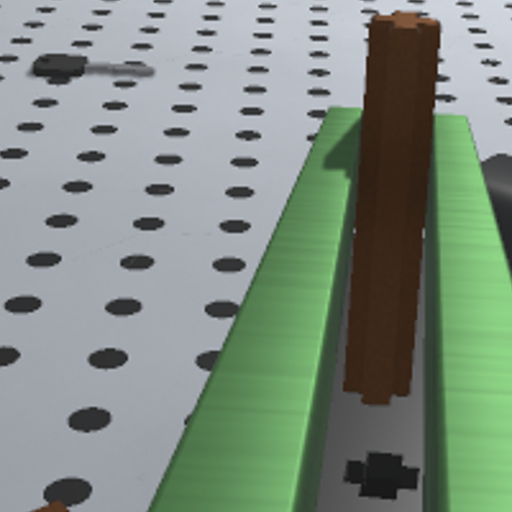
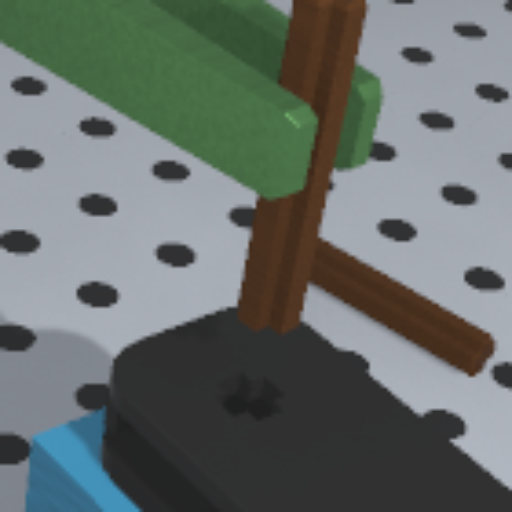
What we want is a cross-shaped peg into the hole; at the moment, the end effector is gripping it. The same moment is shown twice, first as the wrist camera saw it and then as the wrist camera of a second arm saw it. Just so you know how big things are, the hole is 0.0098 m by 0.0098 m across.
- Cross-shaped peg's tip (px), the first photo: [376, 389]
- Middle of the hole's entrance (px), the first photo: [381, 475]
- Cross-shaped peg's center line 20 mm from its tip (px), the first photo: [388, 247]
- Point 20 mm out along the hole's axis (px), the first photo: [391, 338]
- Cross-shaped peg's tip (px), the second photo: [267, 318]
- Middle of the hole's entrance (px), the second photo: [249, 396]
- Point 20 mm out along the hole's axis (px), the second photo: [272, 283]
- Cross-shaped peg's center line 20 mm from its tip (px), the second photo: [291, 197]
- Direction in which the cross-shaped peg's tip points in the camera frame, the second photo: [-0.08, 0.75, 0.65]
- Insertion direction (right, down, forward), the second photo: [-0.09, 0.75, 0.65]
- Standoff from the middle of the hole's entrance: 13.0 mm
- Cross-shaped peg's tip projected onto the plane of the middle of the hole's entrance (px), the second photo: [252, 390]
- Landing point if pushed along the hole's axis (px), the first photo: [370, 477]

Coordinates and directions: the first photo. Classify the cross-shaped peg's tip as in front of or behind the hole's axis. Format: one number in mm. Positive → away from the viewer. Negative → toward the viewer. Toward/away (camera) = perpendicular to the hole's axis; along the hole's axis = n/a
-0.8

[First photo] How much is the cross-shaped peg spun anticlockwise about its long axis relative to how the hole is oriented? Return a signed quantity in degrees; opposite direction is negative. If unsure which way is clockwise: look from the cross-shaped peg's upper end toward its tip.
4

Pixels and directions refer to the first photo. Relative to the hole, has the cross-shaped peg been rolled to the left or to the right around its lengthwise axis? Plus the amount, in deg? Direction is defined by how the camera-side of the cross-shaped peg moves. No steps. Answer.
4° right
